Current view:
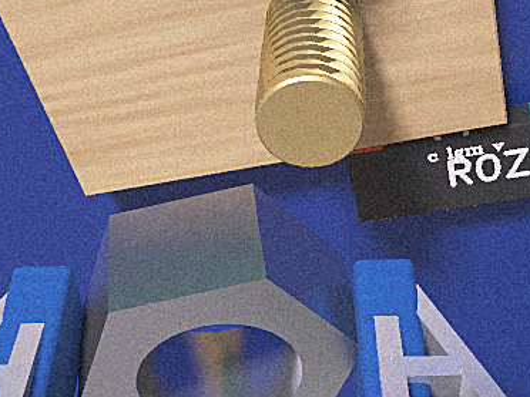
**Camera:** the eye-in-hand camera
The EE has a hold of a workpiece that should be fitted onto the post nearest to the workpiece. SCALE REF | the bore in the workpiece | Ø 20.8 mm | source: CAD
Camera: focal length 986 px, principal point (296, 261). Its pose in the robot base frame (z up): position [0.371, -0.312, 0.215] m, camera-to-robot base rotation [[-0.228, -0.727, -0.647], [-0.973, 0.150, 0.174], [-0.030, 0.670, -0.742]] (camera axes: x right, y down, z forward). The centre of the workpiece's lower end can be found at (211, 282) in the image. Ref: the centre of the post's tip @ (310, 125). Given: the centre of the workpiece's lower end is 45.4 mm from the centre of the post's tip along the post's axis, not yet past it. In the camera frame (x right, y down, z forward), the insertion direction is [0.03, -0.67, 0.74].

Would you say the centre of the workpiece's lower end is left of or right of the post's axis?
Left
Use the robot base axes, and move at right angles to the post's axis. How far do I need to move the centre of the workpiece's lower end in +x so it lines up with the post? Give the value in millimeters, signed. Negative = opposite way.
-7.4
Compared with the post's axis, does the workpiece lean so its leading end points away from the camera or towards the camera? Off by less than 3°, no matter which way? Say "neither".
neither
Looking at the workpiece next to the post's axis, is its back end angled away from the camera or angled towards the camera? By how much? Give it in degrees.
Away, 2°
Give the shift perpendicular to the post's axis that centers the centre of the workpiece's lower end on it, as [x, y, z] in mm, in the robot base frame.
[-7.4, -11.4, 0.0]
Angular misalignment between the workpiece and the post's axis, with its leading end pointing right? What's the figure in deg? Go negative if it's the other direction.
-9
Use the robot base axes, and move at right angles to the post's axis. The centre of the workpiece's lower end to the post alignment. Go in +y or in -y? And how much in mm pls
-y, 11.4 mm
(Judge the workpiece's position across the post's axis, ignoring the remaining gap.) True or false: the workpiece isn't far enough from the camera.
True
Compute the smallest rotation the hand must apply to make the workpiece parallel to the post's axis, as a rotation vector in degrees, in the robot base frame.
[-8, 5, 0]
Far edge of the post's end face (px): (305, 166)
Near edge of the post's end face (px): (315, 80)
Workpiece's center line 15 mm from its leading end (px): (218, 367)
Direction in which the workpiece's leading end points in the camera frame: [-0.13, -0.70, 0.70]
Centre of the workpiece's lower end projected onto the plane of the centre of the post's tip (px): (235, 101)
